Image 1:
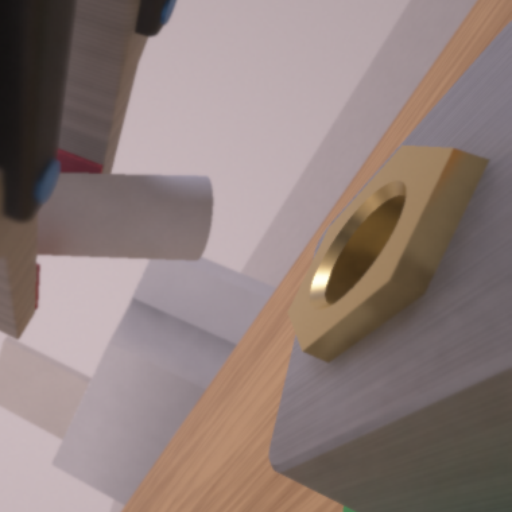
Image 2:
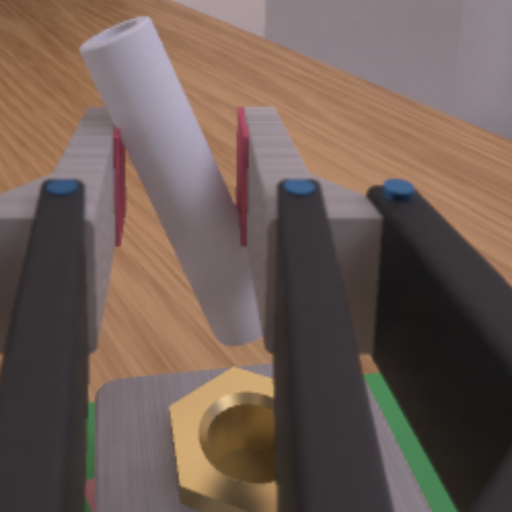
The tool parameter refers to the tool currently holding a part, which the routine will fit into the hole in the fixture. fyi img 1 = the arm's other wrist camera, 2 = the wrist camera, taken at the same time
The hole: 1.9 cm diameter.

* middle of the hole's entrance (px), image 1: [352, 248]
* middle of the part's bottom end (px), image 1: [199, 219]
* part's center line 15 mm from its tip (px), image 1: [116, 216]
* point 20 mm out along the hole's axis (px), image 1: [232, 201]
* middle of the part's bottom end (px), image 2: [246, 318]
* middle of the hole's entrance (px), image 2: [251, 434]
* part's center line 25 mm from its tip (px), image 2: [199, 215]
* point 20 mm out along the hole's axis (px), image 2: [253, 352]
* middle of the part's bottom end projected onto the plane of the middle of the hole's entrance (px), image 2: [244, 412]
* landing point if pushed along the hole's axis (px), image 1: [329, 271]
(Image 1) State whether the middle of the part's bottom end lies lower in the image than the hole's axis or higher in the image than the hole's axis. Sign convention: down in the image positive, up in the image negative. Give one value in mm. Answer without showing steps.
+4.6
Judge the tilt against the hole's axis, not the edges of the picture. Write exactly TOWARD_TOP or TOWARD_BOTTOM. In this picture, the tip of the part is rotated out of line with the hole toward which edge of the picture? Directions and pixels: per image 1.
TOWARD_TOP
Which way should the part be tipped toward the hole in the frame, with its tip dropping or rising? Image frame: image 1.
dropping
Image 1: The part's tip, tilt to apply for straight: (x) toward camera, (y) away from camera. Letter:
x
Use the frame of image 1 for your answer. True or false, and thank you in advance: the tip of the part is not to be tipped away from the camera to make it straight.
True
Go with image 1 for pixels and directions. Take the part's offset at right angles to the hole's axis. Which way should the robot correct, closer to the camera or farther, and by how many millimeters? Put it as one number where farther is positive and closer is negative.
-3.2 mm
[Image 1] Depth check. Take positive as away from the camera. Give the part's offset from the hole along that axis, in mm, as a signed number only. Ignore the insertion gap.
+3.2
